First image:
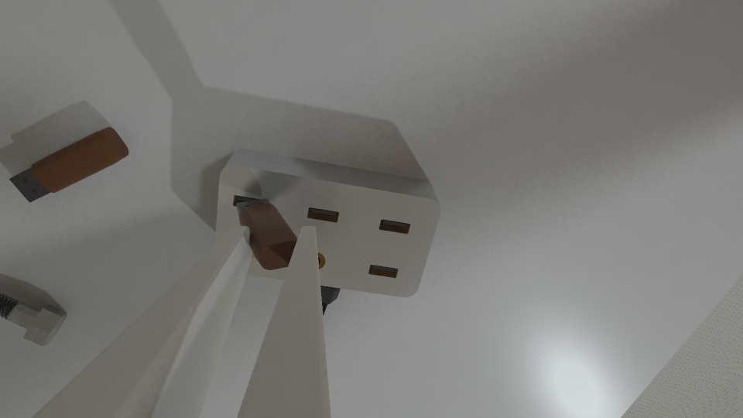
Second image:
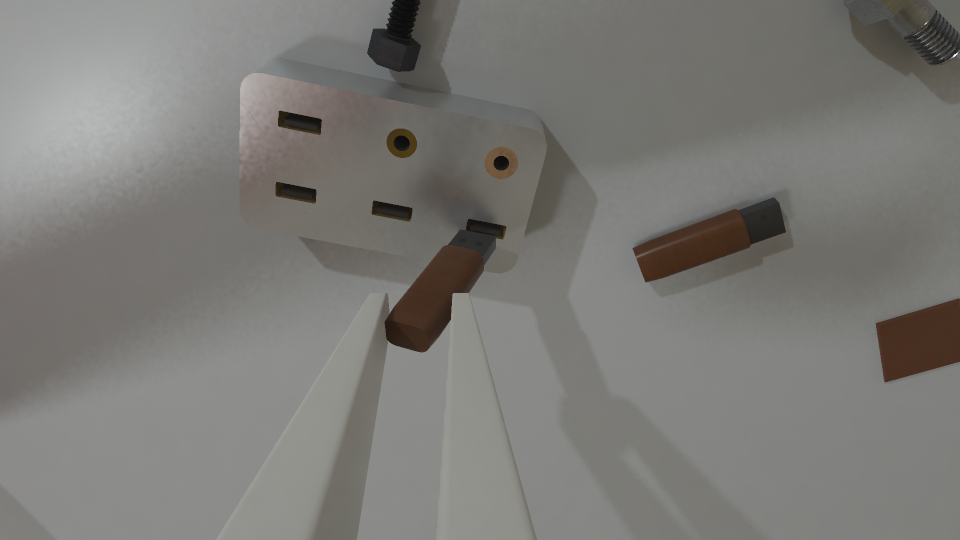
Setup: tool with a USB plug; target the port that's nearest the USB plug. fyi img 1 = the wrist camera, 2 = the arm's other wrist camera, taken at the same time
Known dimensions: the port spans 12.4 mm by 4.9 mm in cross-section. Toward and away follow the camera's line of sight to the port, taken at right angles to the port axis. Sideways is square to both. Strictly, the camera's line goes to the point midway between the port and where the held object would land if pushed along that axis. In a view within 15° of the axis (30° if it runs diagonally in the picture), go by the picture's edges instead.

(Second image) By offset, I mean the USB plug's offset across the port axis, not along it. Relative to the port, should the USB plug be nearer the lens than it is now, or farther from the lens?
Nearer
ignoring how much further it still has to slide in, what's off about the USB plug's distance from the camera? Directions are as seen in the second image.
it's too far
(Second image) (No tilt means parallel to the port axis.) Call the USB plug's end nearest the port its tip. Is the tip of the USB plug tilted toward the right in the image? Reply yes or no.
yes
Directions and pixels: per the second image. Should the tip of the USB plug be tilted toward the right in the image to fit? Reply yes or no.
no
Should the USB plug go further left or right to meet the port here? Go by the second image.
right
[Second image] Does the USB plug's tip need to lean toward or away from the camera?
It needs to lean away from the camera.
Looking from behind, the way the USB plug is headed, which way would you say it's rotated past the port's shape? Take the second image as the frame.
Counterclockwise.
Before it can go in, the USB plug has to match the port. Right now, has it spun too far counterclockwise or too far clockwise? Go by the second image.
counterclockwise
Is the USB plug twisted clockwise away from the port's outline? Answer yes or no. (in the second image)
No
